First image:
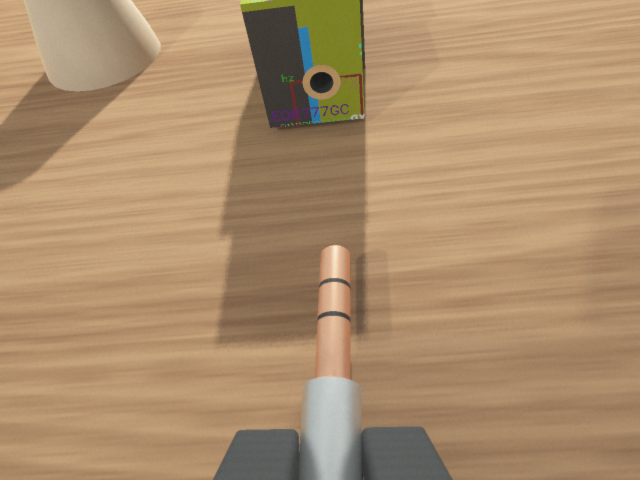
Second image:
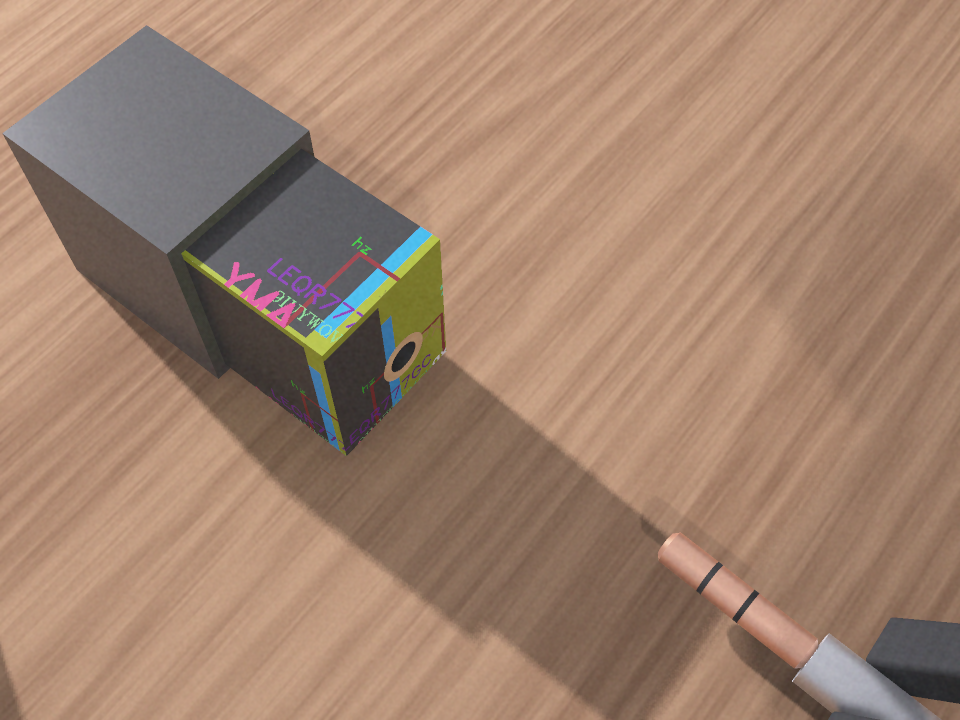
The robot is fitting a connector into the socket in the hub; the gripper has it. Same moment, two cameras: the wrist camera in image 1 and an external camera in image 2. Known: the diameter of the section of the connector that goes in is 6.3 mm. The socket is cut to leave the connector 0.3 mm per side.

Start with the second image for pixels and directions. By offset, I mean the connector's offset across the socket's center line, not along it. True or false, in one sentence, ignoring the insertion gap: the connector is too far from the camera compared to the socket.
True, it is too far from the camera.
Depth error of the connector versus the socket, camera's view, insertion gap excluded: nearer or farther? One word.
farther
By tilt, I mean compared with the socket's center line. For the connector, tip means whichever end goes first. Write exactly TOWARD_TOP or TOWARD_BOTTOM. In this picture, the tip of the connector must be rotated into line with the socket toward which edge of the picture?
TOWARD_BOTTOM
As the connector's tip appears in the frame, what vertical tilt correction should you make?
Tip tilted down
